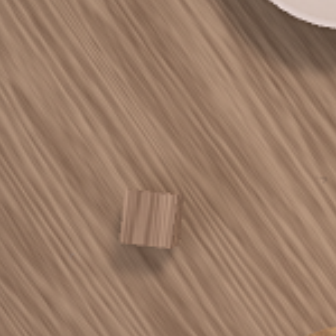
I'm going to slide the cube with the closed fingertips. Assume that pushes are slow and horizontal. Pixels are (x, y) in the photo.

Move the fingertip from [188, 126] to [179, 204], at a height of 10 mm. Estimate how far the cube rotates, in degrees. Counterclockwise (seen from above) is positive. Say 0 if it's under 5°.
-29
